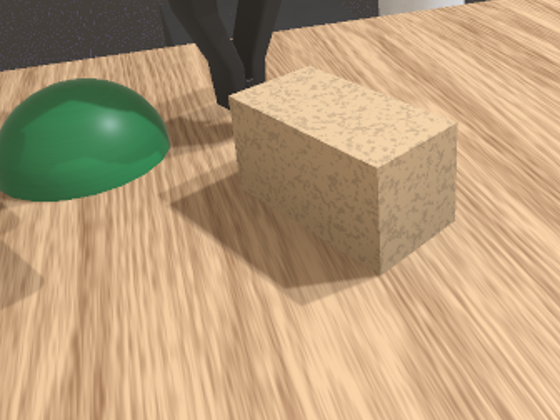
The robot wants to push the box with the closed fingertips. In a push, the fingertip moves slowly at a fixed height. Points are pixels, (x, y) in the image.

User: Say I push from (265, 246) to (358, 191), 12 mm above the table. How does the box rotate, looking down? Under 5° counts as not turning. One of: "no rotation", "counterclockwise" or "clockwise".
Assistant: counterclockwise
